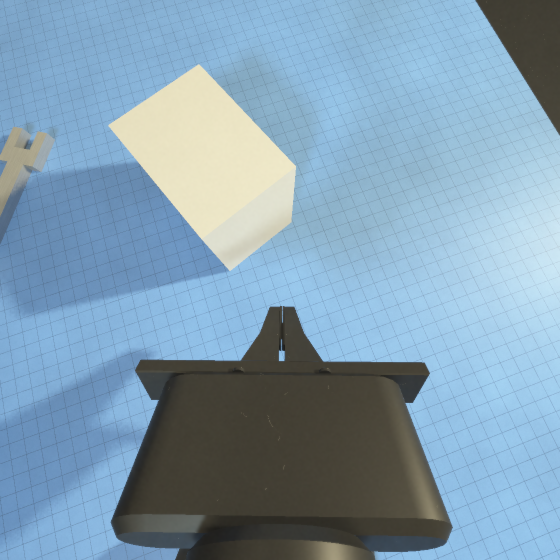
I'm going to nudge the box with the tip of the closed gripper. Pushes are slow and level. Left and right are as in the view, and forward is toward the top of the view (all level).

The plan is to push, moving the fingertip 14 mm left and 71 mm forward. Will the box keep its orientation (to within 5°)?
No.
